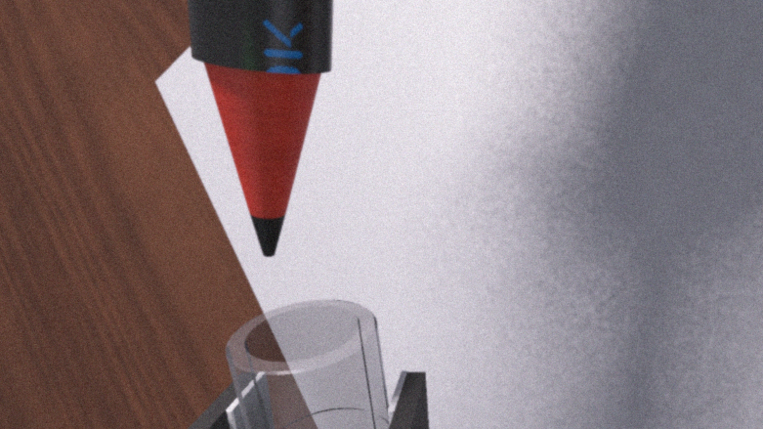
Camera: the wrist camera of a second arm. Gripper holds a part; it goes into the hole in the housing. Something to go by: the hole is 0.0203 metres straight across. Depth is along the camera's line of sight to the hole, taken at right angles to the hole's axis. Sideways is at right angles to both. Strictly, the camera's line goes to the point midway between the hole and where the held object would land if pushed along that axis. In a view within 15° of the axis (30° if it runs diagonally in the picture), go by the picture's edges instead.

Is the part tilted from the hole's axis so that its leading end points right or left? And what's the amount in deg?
9° left
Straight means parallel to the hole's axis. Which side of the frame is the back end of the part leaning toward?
Right
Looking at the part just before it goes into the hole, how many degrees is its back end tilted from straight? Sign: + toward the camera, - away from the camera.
+7°
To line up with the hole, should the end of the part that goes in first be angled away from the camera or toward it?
toward
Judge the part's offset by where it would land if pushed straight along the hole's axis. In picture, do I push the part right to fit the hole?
Yes
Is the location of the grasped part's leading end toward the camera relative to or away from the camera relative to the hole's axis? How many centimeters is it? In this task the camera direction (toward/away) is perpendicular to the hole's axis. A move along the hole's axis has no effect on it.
0.53 cm toward
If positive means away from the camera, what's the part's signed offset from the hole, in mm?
-5.3 mm
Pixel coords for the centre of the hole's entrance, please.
(303, 331)
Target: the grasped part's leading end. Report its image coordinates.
(268, 254)
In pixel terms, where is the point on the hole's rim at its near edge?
(309, 358)
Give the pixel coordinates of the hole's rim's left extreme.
(244, 344)
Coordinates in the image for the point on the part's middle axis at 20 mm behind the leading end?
(265, 127)
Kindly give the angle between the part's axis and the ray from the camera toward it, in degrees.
65
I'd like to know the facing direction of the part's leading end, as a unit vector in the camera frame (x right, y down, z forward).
[-0.13, 0.89, 0.43]
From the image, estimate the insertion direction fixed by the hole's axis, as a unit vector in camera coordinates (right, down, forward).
[0.07, 0.92, 0.39]
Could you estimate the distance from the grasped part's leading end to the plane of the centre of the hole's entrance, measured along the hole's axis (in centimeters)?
1.73
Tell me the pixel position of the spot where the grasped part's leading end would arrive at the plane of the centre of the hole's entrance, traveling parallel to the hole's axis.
(289, 348)
